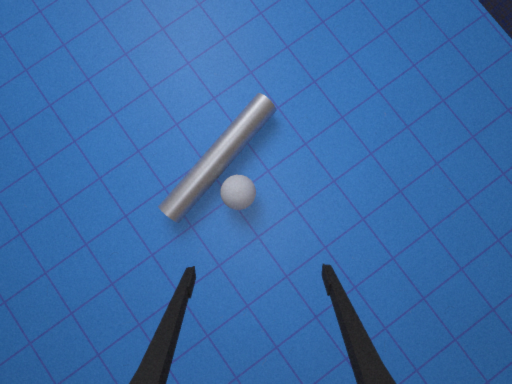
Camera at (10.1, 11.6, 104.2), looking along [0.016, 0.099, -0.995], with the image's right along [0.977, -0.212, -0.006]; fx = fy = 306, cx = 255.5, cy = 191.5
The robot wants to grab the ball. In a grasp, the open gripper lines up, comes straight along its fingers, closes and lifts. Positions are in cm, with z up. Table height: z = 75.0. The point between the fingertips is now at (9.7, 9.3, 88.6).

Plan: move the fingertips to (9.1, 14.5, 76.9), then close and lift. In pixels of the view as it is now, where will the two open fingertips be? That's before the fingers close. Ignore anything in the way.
(204, 194) and (274, 193)

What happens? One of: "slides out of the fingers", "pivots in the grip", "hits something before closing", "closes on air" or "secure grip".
secure grip
